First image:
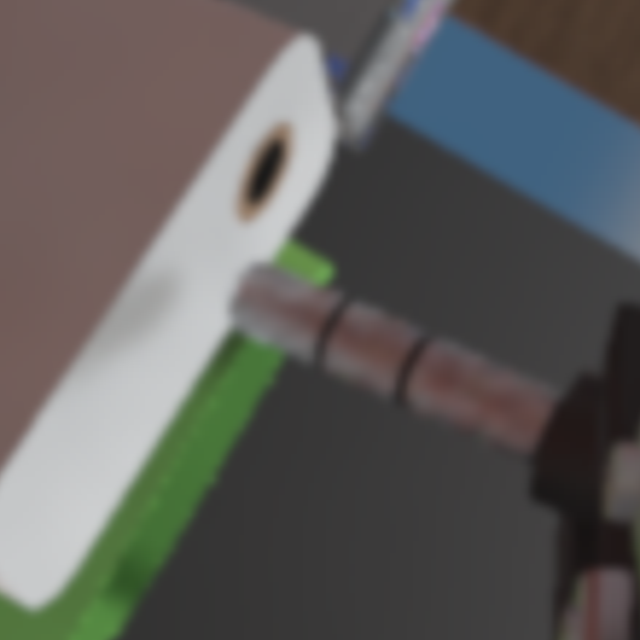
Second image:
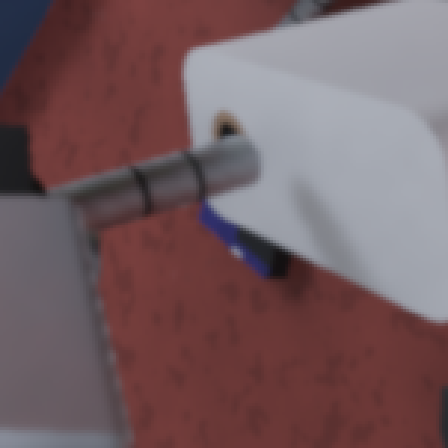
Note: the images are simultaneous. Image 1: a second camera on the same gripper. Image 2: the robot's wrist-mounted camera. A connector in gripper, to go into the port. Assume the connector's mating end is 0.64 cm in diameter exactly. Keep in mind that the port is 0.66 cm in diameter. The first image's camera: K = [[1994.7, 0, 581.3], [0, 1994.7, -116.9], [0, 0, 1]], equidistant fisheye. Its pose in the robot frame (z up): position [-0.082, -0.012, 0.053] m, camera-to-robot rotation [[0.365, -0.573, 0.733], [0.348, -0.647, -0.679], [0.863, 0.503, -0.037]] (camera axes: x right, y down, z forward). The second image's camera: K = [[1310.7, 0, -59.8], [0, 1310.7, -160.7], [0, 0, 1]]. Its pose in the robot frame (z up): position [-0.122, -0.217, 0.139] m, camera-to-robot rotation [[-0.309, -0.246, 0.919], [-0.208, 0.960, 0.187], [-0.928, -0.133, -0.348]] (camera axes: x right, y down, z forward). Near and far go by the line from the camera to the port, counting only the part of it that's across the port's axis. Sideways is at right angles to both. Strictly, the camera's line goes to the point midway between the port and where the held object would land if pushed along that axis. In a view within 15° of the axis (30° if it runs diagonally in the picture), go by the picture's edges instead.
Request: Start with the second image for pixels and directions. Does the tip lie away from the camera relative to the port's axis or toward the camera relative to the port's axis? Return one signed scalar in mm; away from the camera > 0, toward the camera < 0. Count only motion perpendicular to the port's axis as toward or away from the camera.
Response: -10

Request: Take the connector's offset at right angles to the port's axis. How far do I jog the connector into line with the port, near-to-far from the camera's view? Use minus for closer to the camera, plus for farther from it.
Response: +10 mm

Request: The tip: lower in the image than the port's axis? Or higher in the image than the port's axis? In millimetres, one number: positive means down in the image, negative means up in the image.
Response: +2

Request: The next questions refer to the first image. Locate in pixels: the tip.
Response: (240, 289)

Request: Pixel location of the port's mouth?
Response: (265, 172)

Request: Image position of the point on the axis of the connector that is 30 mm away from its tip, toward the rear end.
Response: (560, 434)

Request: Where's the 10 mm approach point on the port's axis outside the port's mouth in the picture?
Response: (365, 218)

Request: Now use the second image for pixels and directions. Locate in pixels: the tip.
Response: (252, 158)

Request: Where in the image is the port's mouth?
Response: (231, 145)

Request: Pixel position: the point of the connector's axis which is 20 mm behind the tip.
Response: (113, 198)

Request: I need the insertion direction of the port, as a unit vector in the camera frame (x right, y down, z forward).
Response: [0.93, -0.15, 0.35]

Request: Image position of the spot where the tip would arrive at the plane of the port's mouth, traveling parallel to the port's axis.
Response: (274, 152)

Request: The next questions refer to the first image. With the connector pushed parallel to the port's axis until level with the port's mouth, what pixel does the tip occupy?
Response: (207, 273)
